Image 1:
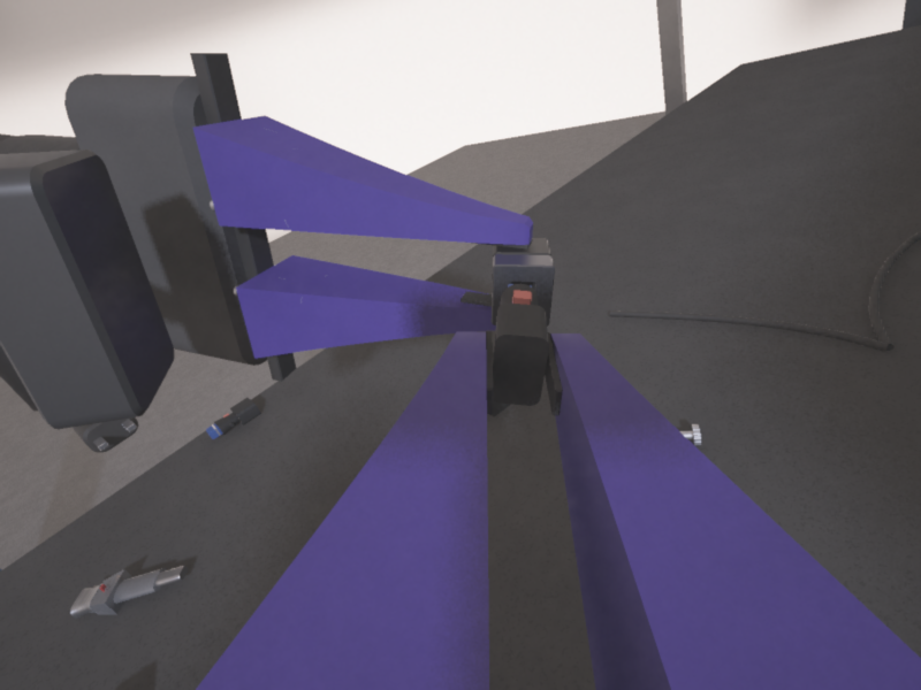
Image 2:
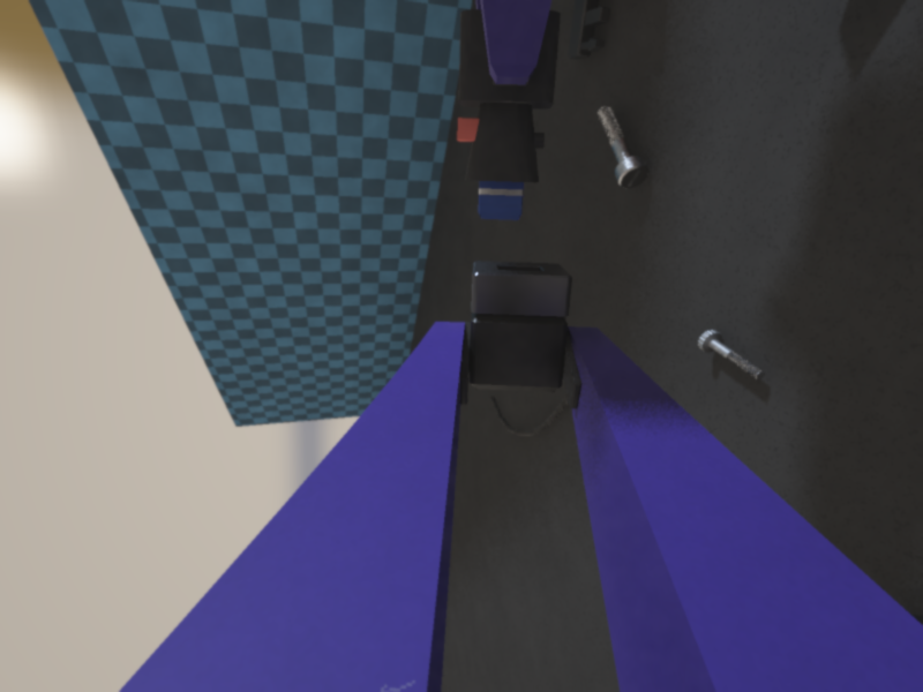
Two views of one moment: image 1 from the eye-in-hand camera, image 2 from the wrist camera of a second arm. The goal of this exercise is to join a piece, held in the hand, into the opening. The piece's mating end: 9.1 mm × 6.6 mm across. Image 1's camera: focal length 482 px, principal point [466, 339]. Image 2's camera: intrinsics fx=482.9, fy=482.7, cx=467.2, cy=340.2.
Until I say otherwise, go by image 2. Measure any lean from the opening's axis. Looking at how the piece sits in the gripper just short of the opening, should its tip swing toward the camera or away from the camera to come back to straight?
Its tip should swing 2° toward the camera.
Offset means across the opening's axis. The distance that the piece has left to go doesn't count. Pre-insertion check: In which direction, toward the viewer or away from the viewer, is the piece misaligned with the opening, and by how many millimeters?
Toward the viewer, 2.1 mm
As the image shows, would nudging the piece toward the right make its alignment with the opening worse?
No
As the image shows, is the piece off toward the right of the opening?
No
